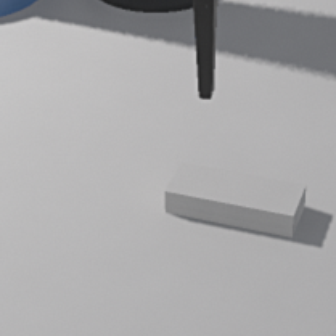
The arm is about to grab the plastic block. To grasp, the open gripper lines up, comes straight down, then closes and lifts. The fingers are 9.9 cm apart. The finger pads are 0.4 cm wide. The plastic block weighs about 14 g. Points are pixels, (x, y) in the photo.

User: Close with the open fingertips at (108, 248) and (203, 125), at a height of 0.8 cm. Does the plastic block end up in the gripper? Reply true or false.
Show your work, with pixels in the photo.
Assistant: Way in: clear.
Between the pads: nothing. They close 0.3 cm to the side of it.
Answer: false
